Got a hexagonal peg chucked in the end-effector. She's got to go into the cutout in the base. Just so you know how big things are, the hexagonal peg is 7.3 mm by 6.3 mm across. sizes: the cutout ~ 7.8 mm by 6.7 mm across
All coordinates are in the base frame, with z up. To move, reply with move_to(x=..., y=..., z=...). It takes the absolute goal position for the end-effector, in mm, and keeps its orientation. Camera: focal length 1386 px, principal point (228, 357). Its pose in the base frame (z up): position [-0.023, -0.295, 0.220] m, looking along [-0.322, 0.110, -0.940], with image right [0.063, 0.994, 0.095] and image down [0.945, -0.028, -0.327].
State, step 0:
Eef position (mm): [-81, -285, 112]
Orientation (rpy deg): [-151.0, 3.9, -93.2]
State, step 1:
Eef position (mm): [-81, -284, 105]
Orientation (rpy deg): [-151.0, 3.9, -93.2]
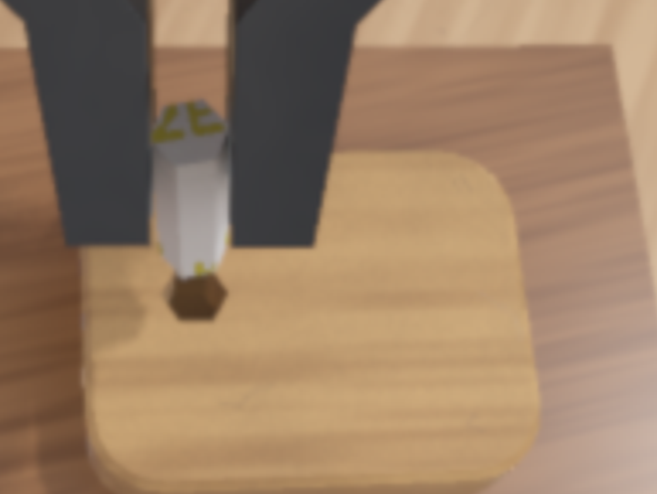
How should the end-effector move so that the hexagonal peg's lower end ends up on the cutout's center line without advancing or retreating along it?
move_to(x=-81, y=-283, z=105)
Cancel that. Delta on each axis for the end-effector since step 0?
[0, 1, -7]
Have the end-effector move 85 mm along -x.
move_to(x=-166, y=-284, z=105)
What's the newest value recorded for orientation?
[-151.0, 3.9, -93.2]
